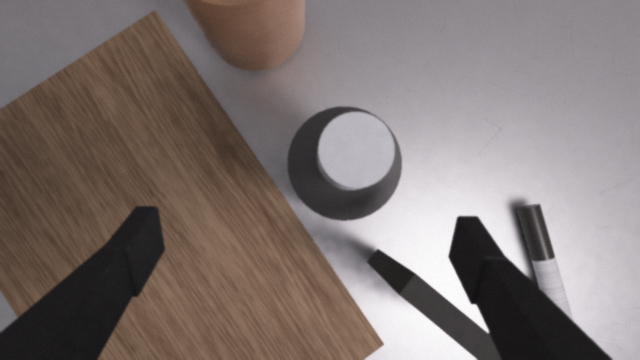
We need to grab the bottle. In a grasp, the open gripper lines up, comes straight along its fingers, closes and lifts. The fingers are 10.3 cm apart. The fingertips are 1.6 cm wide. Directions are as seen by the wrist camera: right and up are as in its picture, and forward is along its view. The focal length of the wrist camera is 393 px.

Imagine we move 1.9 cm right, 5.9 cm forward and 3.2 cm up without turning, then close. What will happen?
It's held firmly, and lifts cleanly.

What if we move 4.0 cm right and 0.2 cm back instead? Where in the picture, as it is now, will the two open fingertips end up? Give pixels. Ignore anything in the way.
(276, 229) and (566, 237)

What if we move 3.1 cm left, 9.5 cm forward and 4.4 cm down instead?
(174, 282) and (346, 286)
